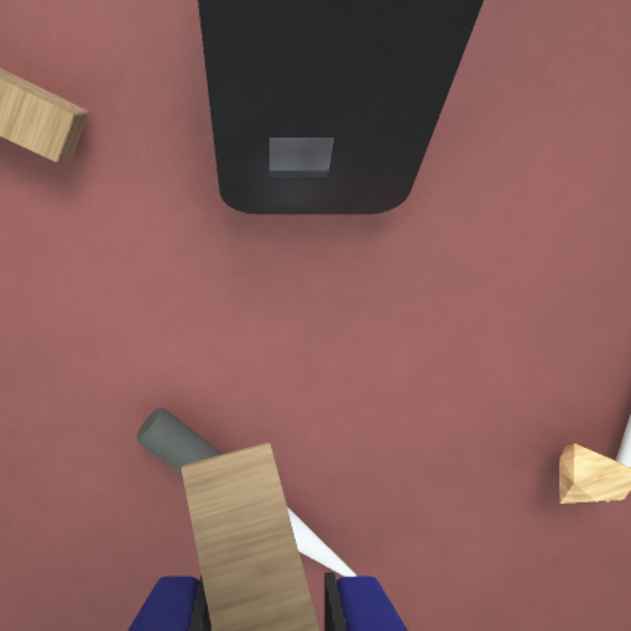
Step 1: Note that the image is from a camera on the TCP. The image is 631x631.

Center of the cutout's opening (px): (299, 158)
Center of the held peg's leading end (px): (228, 460)
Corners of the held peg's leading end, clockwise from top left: (180, 465), (269, 441), (269, 456), (191, 478)
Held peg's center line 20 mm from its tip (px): (263, 616)
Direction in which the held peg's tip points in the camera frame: [-0.26, -0.86, 0.44]
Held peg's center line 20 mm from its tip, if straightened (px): (223, 622)
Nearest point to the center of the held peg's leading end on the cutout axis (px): (310, 475)
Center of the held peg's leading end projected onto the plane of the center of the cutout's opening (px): (238, 113)
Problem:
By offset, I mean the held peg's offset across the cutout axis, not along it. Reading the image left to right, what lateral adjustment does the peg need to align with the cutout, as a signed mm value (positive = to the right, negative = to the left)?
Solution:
+12.7 mm
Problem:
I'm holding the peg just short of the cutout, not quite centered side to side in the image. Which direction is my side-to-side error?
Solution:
Leftward.
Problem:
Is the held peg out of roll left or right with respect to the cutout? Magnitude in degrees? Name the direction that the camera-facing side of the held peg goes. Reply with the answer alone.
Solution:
0 degrees
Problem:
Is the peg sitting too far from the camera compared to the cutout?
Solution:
No
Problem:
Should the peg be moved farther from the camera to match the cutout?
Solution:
Yes
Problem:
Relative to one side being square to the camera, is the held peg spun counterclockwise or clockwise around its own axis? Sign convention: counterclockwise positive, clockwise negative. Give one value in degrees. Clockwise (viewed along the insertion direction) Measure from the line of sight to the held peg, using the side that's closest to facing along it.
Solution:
+1
